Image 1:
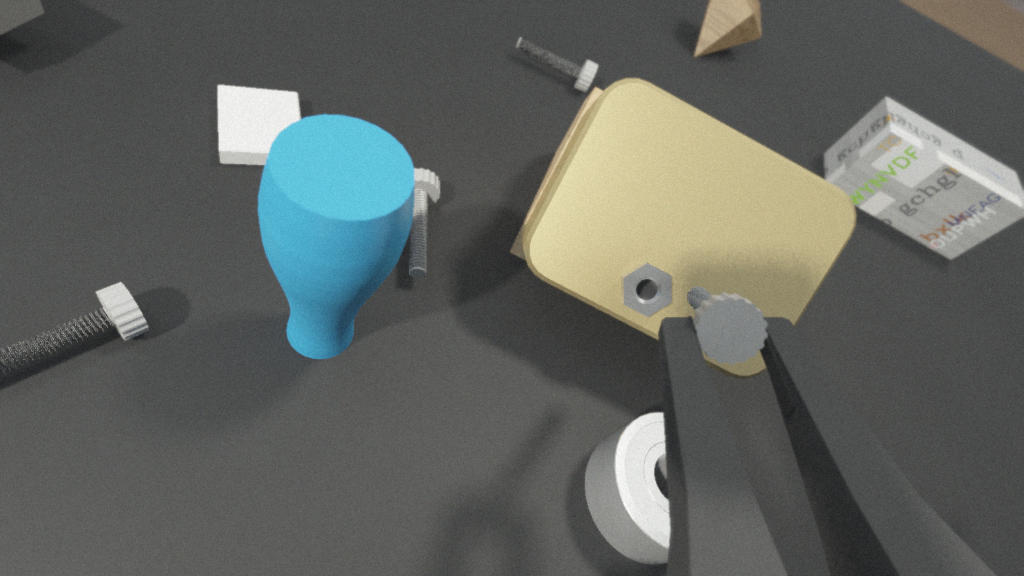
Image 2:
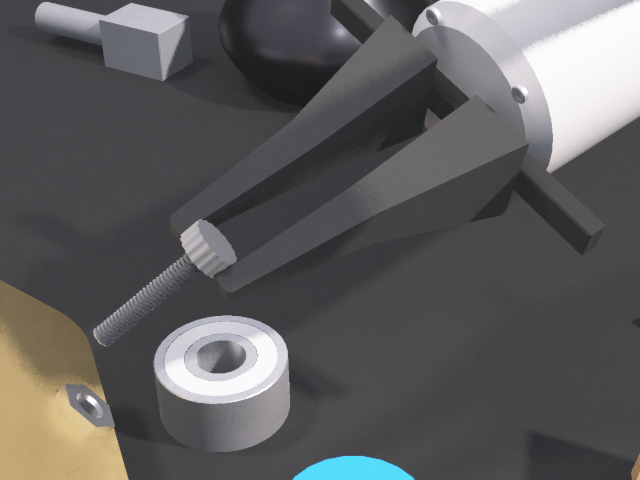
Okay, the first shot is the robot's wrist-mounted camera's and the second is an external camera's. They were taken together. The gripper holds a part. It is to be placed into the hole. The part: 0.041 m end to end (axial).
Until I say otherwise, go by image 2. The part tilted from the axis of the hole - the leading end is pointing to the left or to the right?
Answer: left

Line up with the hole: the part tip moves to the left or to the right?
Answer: right

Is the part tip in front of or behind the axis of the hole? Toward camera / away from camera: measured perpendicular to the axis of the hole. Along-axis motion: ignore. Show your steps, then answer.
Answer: Image 2: leading end at (101, 337), hole at (90, 405)
Image 1: leading end at (697, 296), hole at (647, 290)
Let g be the gap along the axis, d the offset away from image 2's camera, and s the offset to the right in image 2
s ≈ -9.6 mm
In image 2 it looks 14.3 mm out along the axis: 0.9 g + 0.43 d + 0.01 s = 14.3
In image 1 it looks 12.0 mm out along the axis: 0.29 g + 0.86 d - 0.41 s = 12.0
Solving: g = 13.7 mm, d = 4.7 mm
Answer: behind

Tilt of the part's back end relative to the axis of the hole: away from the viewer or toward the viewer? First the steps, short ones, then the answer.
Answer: Leading end at (101, 337)
30 mm back along its center line: (186, 267)
If it were straight, that would be at (177, 254)
The difference has a component of 2.6 px toward the viewer
At about 1.14 px/mm, that's 2.6 / 1.14 = 2.3 mm
Its back end leans asin(2.3 / 30) = 4° that way, so its leading end points away from the viewer
Answer: toward
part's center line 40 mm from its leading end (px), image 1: (730, 330)
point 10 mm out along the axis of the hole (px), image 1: (655, 296)
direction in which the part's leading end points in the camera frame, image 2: [-0.76, 0.61, 0.24]
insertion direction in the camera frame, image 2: [-0.67, 0.72, 0.18]
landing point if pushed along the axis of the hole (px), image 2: (67, 374)
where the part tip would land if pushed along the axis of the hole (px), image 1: (682, 288)

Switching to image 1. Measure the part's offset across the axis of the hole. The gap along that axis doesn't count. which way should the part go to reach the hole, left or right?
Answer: left

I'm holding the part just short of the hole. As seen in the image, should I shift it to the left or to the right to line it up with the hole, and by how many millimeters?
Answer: To the left, 10.7 mm
